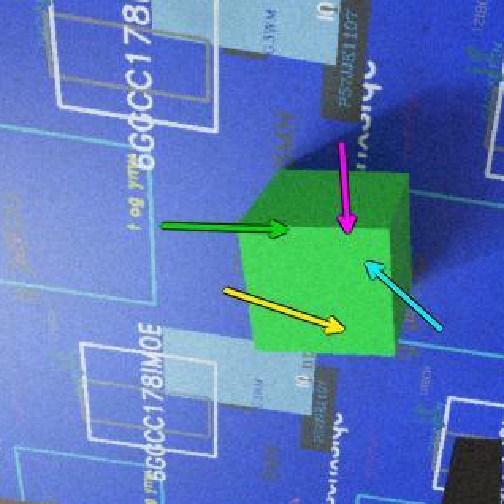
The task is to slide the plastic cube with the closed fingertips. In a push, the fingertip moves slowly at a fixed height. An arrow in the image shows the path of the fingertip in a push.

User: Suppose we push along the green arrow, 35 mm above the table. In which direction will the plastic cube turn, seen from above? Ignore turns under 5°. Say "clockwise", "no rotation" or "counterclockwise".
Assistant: clockwise
